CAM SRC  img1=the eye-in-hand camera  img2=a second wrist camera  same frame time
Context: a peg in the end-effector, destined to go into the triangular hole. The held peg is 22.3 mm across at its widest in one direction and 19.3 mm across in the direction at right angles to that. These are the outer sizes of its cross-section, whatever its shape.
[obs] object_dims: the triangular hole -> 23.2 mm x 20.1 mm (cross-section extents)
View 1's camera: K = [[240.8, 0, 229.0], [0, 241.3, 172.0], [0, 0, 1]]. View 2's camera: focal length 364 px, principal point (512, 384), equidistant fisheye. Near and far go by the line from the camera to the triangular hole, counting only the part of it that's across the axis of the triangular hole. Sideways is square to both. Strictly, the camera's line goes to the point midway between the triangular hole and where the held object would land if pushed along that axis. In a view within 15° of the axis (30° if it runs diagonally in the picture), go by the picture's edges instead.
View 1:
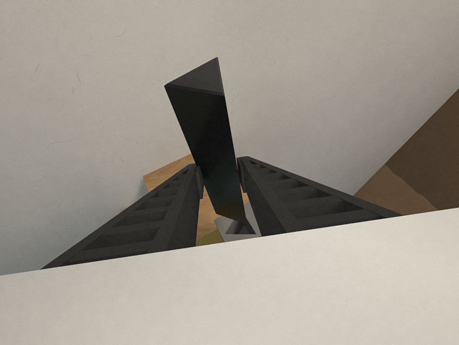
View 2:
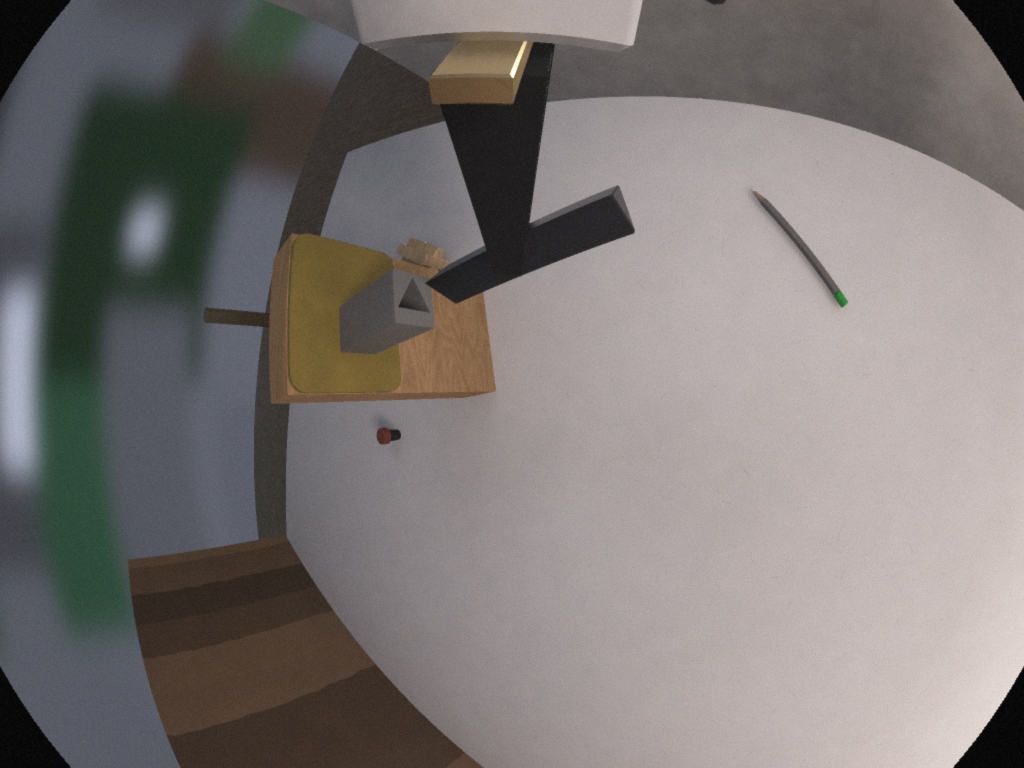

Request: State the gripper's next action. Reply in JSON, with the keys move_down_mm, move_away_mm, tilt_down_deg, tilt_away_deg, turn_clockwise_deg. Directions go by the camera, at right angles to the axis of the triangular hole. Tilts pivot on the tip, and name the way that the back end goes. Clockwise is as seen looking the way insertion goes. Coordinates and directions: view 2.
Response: {"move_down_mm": -0.3, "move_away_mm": -2.0, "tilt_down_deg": 0, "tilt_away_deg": 0, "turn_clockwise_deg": -20}
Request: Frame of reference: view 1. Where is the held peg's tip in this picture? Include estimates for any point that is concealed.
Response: (235, 210)
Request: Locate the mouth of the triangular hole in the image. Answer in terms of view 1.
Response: (240, 225)
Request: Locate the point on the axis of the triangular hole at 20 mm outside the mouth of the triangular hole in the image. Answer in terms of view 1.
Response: (237, 213)
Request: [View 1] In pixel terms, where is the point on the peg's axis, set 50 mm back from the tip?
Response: (224, 167)
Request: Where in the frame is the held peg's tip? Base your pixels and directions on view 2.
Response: (442, 284)
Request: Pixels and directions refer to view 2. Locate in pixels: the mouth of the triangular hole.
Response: (413, 298)
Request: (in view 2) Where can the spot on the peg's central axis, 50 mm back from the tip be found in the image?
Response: (518, 247)
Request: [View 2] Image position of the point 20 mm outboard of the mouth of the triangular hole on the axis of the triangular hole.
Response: (437, 286)
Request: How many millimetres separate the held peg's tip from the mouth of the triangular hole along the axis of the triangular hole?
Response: 21.7 mm
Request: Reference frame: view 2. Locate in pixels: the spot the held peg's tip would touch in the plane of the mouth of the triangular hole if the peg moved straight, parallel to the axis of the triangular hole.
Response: (416, 298)
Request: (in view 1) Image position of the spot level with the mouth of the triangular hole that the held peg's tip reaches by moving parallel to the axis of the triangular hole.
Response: (238, 223)
